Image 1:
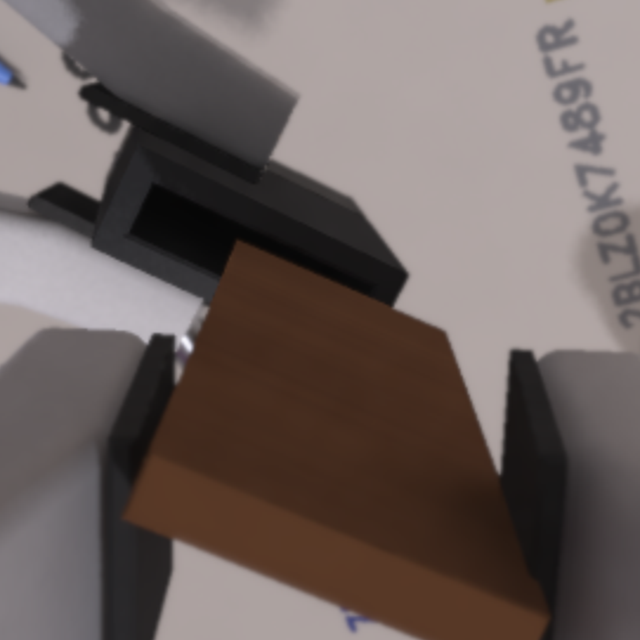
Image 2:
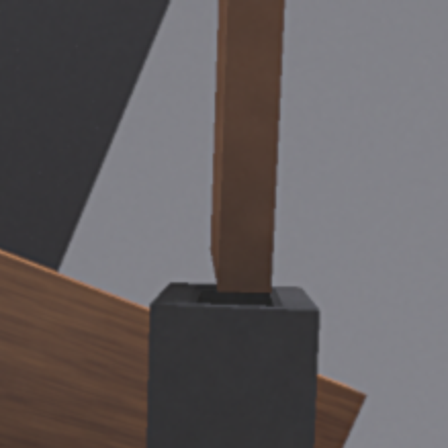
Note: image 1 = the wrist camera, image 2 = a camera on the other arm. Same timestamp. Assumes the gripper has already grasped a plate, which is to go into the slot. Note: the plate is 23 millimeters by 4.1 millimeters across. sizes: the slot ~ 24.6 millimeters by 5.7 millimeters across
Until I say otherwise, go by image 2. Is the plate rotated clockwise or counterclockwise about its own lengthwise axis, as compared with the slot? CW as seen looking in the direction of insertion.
Counterclockwise
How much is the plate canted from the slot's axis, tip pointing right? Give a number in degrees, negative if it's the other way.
-0.3
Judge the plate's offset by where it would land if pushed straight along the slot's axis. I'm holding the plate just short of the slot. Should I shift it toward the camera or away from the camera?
I should shift it toward the camera.
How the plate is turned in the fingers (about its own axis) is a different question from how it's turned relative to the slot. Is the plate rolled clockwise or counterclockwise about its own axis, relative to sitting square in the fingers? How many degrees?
21.4° clockwise
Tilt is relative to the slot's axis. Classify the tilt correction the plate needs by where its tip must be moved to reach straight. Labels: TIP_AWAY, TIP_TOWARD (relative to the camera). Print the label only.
TIP_TOWARD
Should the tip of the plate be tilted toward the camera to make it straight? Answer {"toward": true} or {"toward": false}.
{"toward": true}
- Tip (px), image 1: [334, 303]
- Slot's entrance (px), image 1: [252, 261]
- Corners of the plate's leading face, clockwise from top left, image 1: [237, 239], [445, 330], [429, 366], [221, 276]
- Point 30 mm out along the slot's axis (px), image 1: [271, 326]
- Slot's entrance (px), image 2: [235, 294]
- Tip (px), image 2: [238, 271]
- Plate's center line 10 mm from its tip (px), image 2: [242, 146]
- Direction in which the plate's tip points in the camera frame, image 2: [-0.04, 0.95, 0.30]
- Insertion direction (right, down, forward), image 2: [-0.04, 0.98, 0.20]
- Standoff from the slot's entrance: 1.3 mm
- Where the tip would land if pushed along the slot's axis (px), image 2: [237, 288]
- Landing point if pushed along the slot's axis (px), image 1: [333, 300]
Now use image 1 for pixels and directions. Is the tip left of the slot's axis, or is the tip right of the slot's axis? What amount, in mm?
8.1 mm right
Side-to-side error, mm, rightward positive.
8.1 mm
